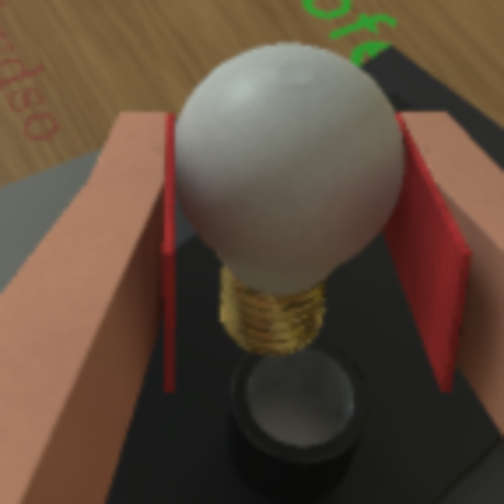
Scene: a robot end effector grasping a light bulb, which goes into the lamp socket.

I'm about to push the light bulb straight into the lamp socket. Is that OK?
Not yet. Swing the light bulb's tail end 6 deg toward the viewer, pivoting on its lower end. Shift the light bulb 5.2 mm to the right and 2.2 mm toward the viewer. Then slide it straight in.
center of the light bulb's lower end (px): (270, 316)
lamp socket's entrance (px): (300, 394)
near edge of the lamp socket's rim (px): (291, 444)
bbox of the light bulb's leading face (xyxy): [222, 278, 319, 357]
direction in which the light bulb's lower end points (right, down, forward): [0.01, 0.68, 0.73]
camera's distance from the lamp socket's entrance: 13.2 cm
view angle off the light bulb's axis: 36 deg
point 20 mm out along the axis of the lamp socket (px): (317, 316)
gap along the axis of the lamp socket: 14.1 mm
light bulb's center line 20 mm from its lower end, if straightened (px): (285, 219)
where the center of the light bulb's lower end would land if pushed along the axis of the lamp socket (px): (262, 371)
